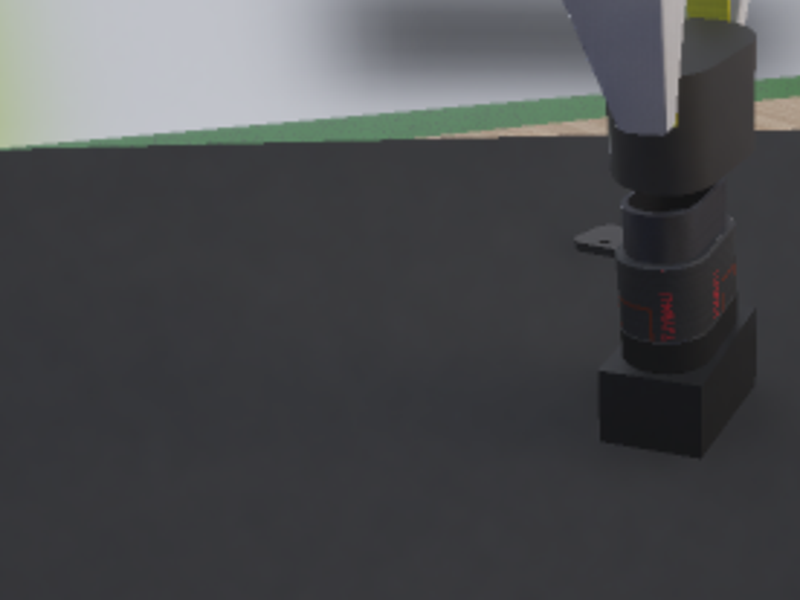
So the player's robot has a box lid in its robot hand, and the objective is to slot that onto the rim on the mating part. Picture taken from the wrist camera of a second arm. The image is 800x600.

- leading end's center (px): [686, 158]
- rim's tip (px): [674, 189]
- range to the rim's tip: 23.1 cm
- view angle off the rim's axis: 69 deg
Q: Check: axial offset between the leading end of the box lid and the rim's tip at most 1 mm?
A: no
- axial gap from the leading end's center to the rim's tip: 6.1 mm
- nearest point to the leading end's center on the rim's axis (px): [673, 163]
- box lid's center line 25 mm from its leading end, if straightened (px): [681, 46]
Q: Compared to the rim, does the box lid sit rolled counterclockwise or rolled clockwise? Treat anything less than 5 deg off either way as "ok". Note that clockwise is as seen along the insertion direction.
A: clockwise
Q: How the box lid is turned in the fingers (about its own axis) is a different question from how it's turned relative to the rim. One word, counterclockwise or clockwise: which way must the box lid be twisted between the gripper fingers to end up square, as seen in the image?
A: counterclockwise
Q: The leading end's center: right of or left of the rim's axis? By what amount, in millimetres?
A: right, 2.8 mm
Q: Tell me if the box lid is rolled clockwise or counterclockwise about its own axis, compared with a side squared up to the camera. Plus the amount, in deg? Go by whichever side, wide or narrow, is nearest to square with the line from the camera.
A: clockwise, 31 deg
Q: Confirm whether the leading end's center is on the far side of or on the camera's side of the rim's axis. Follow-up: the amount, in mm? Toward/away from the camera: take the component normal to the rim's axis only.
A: far side, 2.8 mm
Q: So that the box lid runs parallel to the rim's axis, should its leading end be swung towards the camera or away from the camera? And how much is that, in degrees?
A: towards, 5 deg
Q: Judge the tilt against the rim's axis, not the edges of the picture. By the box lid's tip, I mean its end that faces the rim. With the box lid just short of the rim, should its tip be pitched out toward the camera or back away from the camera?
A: Out toward the camera
